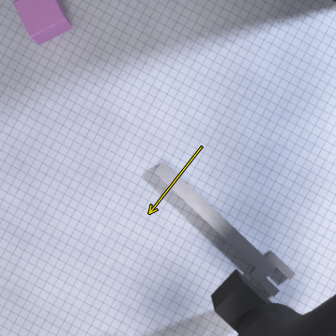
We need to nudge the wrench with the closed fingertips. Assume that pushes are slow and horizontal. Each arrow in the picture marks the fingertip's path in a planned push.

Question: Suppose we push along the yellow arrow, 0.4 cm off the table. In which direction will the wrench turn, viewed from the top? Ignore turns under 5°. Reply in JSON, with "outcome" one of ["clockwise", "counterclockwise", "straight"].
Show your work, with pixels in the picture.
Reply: The push goes from [201, 147] to [149, 213].
In the picture, it goes mostly down.
The center of mass is at [227, 230].
The push's line passes left of the center of mass.
Pushing down, left of the center of mass, turns it counterclockwise.
Answer: {"outcome": "counterclockwise"}
